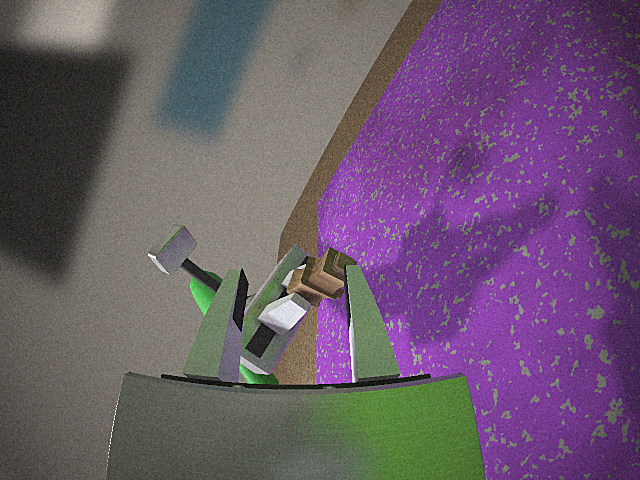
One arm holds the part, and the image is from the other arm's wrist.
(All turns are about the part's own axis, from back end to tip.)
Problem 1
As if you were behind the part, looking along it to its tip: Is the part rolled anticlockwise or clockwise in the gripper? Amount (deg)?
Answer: clockwise, 12°
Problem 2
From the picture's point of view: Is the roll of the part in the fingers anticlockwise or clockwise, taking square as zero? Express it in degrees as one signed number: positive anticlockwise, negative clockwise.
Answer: 12
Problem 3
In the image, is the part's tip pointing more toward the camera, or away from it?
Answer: toward
